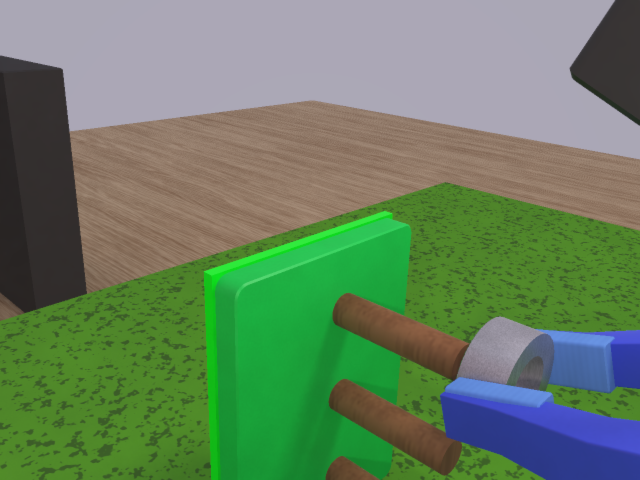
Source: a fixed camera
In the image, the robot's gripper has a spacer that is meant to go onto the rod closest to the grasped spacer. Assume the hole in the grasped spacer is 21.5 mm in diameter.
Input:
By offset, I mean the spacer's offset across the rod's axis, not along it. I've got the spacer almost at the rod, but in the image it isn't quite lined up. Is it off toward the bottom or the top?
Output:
top

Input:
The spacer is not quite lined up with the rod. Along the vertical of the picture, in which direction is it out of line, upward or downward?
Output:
Upward
